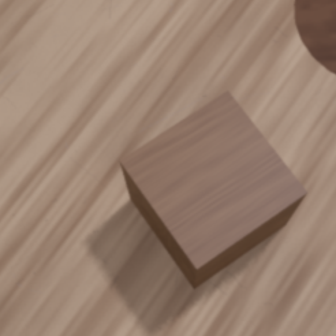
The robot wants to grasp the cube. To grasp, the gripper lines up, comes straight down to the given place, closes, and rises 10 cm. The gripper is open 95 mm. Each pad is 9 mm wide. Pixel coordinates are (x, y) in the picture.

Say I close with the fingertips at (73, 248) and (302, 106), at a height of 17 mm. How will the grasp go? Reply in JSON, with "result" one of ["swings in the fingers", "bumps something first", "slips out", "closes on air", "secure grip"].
{"result": "secure grip"}
